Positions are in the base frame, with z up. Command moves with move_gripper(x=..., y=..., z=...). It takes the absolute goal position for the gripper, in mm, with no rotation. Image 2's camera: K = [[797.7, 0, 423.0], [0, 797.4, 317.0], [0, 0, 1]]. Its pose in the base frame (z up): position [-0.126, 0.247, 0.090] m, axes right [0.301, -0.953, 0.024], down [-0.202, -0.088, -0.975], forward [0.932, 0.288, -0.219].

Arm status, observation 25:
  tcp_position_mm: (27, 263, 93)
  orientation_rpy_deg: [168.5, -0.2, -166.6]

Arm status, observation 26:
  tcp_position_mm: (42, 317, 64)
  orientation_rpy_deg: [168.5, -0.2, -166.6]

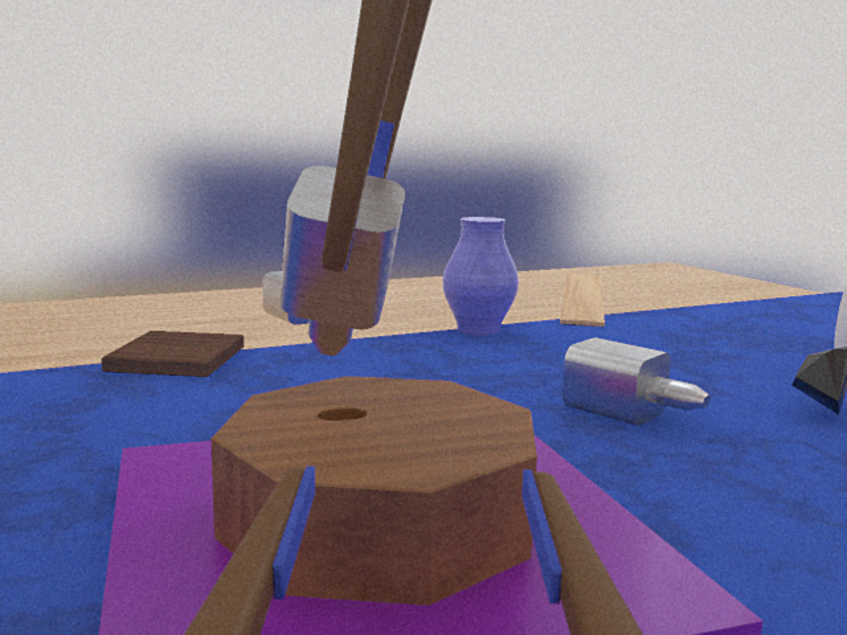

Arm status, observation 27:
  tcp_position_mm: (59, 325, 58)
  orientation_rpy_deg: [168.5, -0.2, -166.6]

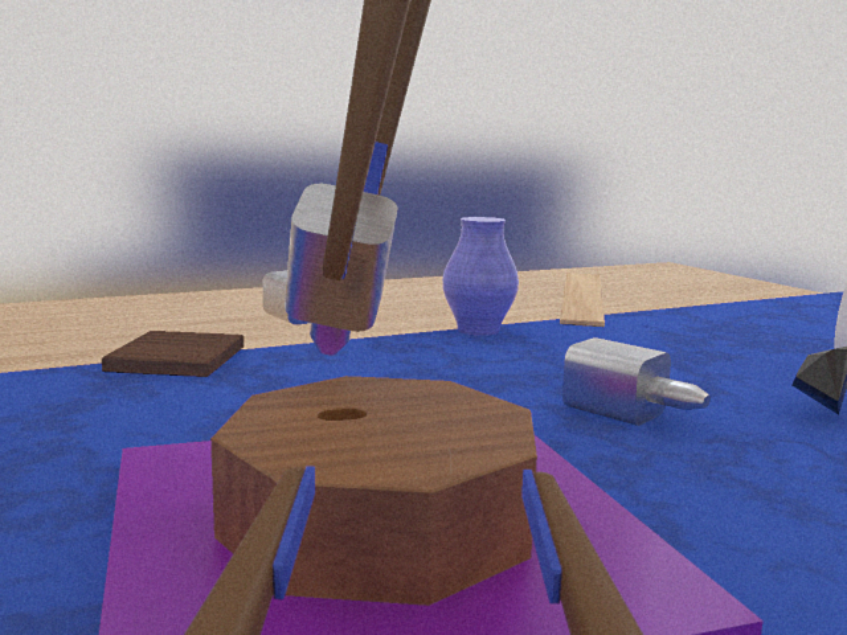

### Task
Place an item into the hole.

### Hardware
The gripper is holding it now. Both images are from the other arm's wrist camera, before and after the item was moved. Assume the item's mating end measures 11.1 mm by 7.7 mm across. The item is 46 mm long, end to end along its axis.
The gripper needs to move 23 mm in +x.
move_gripper(x=82, y=325, z=58)
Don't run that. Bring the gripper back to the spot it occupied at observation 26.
move_gripper(x=42, y=317, z=64)
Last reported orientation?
[168.5, -0.2, -166.6]
